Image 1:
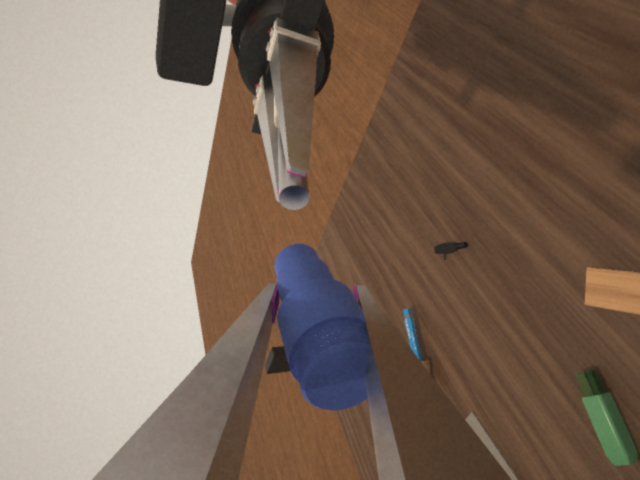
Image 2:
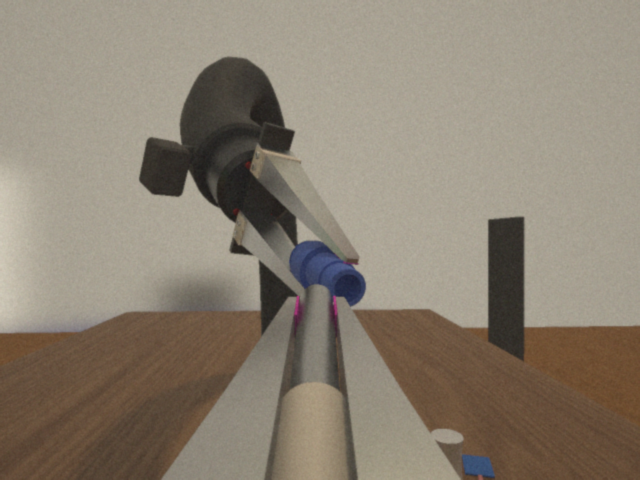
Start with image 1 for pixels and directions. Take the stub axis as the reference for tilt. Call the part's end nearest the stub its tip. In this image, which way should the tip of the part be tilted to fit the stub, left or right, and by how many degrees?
Right, 10 degrees
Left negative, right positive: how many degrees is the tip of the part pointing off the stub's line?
-10°
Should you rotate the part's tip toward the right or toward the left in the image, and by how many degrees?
Toward the right, 10°
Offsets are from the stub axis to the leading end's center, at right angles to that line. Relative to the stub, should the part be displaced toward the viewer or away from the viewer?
Toward the viewer
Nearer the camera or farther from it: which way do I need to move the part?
Nearer the camera.
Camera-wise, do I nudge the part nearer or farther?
nearer
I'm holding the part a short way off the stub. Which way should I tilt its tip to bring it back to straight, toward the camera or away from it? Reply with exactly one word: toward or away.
toward
